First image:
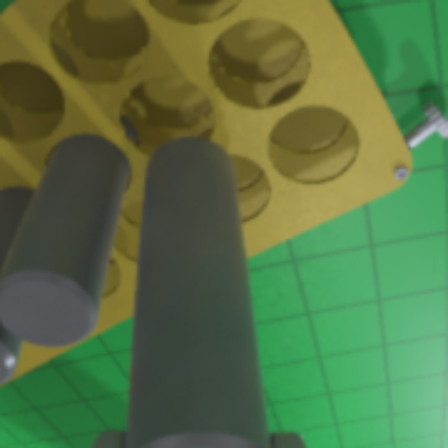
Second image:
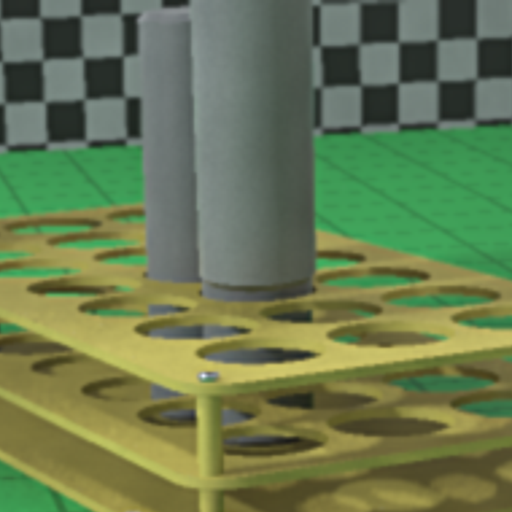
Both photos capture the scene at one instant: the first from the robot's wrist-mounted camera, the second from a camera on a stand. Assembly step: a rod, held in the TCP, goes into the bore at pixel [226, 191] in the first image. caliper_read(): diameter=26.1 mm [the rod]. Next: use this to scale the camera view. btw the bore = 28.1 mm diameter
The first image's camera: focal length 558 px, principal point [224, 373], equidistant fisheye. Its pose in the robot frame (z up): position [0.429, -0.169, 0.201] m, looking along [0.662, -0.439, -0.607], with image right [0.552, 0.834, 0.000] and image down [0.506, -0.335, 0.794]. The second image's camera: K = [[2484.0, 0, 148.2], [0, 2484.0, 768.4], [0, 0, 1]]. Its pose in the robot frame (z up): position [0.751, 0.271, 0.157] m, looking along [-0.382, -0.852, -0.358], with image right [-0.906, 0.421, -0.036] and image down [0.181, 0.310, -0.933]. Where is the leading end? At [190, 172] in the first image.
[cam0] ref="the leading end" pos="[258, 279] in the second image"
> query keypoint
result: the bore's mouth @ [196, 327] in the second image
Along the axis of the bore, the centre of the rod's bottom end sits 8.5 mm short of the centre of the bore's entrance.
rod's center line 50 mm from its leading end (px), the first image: [193, 289]
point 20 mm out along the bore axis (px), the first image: [226, 229]
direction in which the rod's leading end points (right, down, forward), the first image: [-0.06, -0.79, 0.61]
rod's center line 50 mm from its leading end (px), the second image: [252, 49]
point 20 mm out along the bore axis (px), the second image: [193, 236]
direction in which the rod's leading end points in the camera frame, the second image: [0.04, 0.91, 0.41]
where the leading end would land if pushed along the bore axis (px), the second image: [258, 317]
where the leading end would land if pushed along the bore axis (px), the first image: [191, 157]
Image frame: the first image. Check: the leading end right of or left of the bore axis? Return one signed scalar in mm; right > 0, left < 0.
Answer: -11.3
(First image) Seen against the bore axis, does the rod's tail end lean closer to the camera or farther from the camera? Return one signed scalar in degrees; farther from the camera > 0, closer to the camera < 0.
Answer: 0
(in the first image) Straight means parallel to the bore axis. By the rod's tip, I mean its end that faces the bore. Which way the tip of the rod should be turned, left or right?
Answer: It should be turned to the right.
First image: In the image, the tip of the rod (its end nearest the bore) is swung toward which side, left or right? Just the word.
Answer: left
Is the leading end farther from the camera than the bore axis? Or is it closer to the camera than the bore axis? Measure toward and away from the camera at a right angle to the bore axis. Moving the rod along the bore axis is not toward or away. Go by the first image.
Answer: closer
